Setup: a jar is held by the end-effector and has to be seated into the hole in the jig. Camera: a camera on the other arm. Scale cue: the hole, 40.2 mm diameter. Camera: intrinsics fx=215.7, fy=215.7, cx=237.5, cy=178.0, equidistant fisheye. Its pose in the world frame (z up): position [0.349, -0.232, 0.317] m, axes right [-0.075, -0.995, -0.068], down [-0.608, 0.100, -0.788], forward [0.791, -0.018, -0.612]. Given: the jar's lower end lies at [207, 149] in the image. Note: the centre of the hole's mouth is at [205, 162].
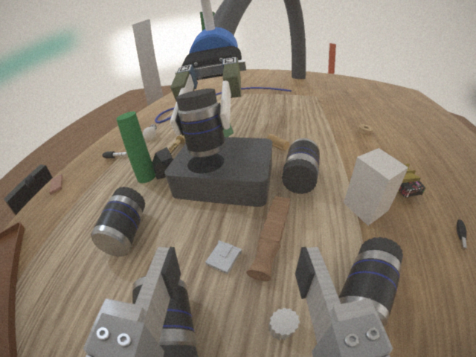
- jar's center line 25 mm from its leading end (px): [202, 126]
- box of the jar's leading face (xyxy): [190, 142, 223, 157]
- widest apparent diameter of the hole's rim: 37 px
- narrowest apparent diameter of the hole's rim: 20 px
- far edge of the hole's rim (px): [204, 153]
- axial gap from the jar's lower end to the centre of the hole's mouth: 15.9 mm
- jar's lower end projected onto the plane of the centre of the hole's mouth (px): [209, 162]

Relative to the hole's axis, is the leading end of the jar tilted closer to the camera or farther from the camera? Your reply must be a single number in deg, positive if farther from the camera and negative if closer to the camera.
-5

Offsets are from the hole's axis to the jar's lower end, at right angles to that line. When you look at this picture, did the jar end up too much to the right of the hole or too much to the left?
right

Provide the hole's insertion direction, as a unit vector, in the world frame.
[0.00, 0.00, -1.00]

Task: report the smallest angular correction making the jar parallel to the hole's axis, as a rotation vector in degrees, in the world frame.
[3, -5, 0]

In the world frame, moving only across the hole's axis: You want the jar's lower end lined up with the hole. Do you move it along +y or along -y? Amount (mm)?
3.9 mm +y
